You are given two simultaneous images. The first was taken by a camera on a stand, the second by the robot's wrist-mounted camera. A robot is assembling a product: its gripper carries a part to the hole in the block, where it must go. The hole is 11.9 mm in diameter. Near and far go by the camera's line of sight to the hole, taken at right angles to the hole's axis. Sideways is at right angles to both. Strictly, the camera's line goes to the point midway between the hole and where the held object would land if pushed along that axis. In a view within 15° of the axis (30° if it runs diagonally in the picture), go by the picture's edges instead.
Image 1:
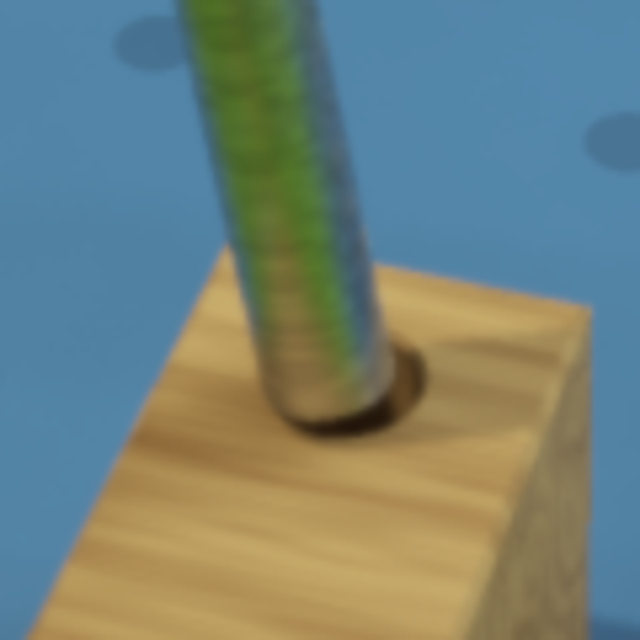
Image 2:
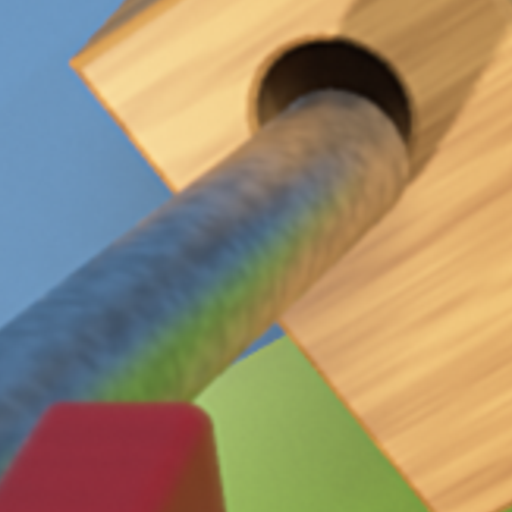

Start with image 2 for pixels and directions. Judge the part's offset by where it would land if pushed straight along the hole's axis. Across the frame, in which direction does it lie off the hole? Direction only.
right
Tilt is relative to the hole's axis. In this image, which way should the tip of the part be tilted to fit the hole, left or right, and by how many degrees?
Left, 11.0 degrees
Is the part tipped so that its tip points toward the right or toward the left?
Its tip points toward the right.
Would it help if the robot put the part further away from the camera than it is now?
No
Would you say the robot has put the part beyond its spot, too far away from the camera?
Yes
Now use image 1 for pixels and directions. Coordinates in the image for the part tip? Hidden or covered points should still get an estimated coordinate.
[328, 378]
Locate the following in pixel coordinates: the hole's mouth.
[345, 378]
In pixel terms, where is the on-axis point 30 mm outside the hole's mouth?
[330, 92]
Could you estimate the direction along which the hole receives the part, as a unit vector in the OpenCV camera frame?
[0.01, 0.75, 0.66]
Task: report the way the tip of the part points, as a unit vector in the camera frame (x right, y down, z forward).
[0.15, 0.84, 0.52]
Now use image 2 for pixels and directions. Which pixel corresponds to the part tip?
[342, 158]
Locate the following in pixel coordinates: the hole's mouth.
[332, 118]
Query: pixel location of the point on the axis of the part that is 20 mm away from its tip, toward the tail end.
[228, 256]
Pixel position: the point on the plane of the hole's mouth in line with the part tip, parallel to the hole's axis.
[347, 148]
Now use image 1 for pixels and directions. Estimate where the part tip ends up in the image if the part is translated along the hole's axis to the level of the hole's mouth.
[329, 398]
